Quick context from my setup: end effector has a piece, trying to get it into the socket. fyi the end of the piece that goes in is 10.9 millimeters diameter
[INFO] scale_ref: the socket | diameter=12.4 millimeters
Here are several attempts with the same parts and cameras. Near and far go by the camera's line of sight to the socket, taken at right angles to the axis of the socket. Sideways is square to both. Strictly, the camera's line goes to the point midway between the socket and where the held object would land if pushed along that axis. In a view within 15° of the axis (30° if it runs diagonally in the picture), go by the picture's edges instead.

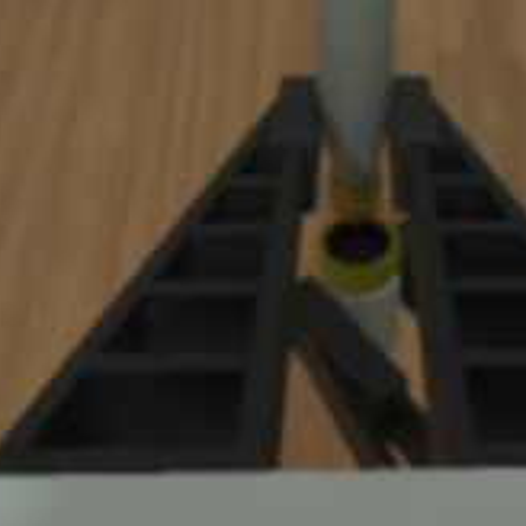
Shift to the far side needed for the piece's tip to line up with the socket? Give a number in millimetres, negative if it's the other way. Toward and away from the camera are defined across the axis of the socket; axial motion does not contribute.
-4.0

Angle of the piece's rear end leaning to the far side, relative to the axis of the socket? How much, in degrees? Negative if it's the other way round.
0

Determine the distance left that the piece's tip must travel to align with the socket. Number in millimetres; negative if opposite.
-0.4

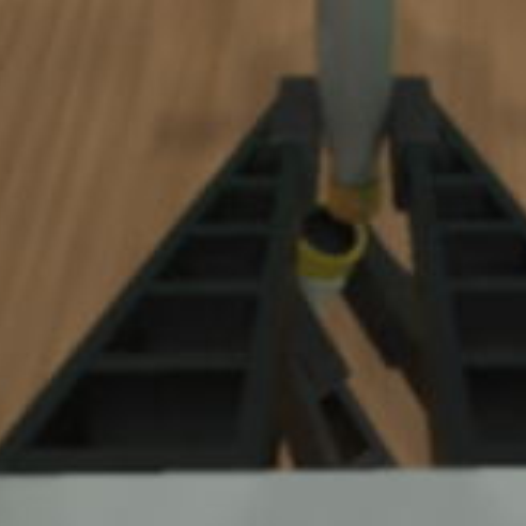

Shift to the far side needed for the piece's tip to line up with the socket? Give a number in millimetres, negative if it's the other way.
4.9

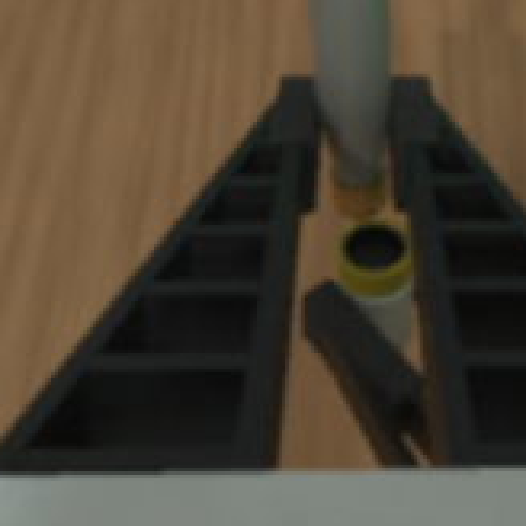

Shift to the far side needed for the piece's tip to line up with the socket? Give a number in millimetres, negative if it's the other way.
3.7

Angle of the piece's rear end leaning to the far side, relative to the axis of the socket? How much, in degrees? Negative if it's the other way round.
-3

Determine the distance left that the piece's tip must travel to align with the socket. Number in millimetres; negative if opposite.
-2.8

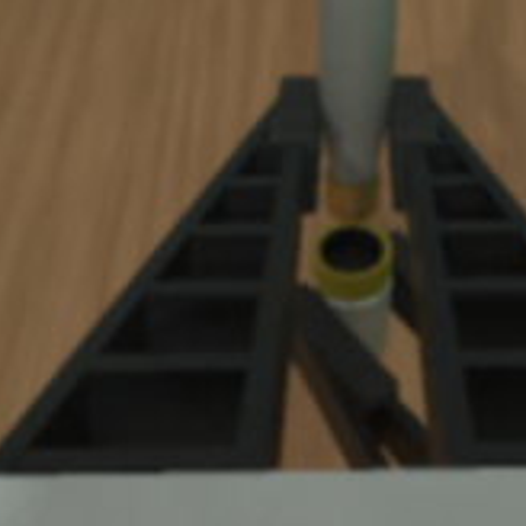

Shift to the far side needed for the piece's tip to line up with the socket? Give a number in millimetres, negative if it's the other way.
2.5

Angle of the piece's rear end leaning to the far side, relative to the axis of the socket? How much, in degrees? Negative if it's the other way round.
2

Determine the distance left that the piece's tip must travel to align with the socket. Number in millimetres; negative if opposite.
0.0

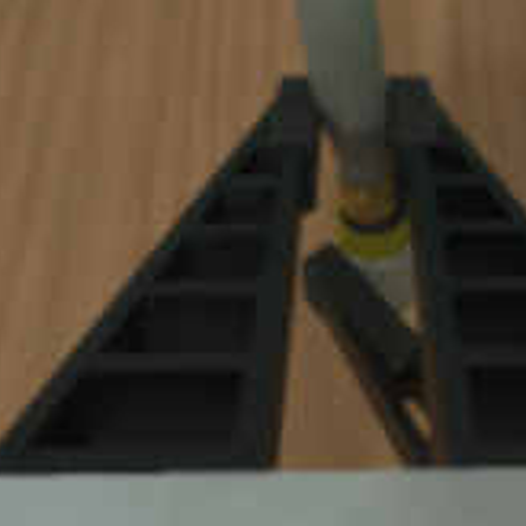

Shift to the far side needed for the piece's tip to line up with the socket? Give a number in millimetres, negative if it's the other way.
5.0

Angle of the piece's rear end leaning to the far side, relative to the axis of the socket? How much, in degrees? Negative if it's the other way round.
8

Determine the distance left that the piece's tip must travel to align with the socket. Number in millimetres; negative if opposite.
-0.4

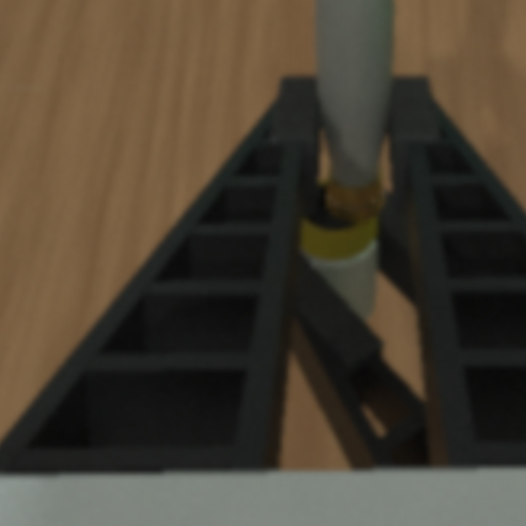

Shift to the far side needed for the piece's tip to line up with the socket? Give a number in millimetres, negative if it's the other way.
-0.4

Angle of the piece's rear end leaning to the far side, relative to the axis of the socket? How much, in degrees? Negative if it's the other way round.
0

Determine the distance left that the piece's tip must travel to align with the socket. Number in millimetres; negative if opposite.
3.8

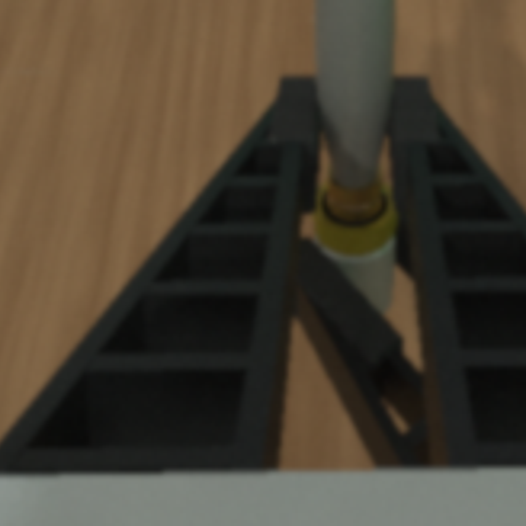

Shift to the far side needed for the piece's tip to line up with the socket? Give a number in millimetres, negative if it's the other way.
0.0

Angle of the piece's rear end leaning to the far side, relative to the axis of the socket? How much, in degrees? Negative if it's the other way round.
-2

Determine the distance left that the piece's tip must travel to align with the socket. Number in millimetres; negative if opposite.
0.0
